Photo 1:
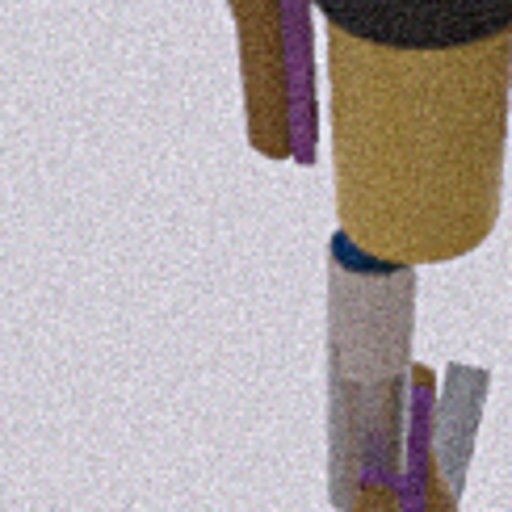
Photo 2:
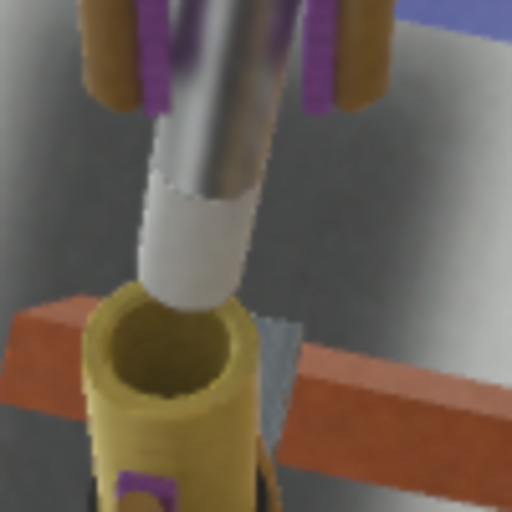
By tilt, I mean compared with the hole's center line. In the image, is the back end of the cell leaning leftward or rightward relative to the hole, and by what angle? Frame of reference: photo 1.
Leftward, 2°

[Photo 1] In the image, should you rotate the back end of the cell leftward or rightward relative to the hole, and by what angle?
Rightward, 2°

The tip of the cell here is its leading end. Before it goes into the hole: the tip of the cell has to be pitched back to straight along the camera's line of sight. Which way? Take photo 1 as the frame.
Toward the lens

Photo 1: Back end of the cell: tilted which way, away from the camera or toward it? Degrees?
Toward the camera, 8°

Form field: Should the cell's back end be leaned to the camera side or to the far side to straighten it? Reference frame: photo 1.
The back end should be leaned 8° to the far side.

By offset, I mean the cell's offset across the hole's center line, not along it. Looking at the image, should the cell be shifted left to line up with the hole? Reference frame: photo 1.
No

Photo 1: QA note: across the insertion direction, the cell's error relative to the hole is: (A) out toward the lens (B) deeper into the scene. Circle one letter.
A

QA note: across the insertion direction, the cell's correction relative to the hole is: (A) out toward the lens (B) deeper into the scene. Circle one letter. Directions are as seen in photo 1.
B

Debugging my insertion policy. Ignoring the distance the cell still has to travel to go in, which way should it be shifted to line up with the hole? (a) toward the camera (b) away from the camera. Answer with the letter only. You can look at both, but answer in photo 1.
b
